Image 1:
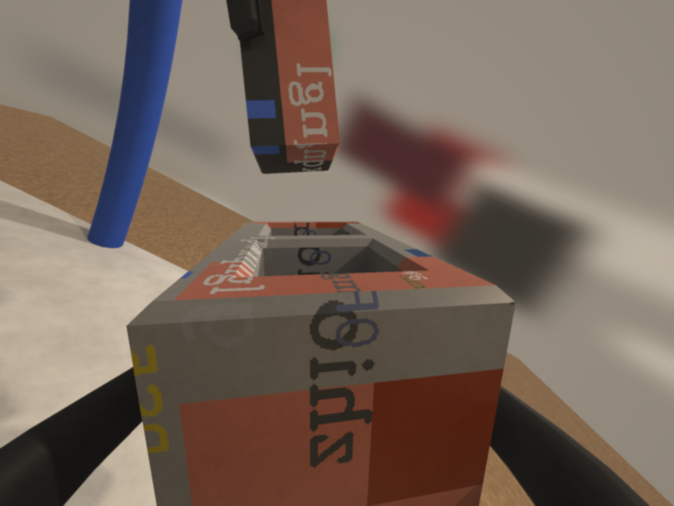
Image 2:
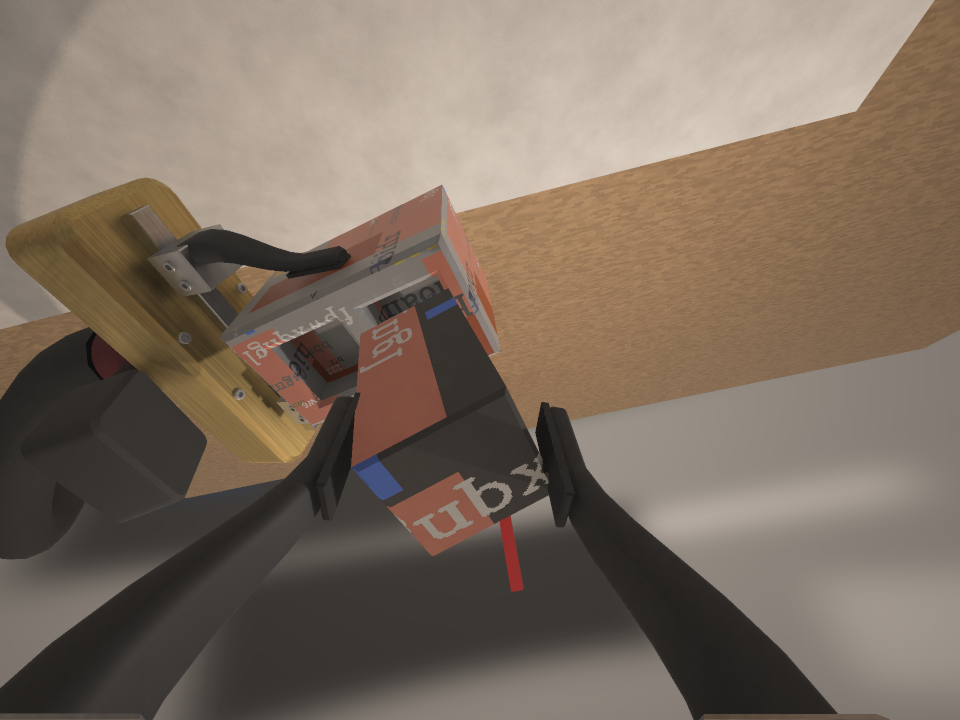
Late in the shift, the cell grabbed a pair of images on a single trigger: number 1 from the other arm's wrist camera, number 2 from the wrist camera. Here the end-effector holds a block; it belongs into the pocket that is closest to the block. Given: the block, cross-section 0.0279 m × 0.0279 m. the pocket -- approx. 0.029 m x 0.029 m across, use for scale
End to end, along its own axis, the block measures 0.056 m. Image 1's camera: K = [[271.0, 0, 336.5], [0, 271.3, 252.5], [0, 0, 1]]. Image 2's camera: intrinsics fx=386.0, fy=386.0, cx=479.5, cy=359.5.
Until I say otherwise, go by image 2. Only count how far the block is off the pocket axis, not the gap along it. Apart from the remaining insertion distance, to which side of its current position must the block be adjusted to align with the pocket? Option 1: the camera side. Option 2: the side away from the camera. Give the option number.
2

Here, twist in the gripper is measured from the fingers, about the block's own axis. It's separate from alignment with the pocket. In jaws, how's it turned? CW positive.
-29°

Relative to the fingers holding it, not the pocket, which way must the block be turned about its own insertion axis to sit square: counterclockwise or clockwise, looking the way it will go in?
Clockwise

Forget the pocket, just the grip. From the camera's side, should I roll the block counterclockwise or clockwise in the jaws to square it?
clockwise

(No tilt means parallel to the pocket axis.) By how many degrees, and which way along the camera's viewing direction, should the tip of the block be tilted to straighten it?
11° toward the camera

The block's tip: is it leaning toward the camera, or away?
away

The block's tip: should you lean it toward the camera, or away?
toward

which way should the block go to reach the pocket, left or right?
left

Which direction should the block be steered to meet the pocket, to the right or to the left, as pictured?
It should be steered to the left.

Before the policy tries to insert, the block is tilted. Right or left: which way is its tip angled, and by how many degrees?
Left, 8 degrees

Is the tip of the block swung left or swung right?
It's swung left.
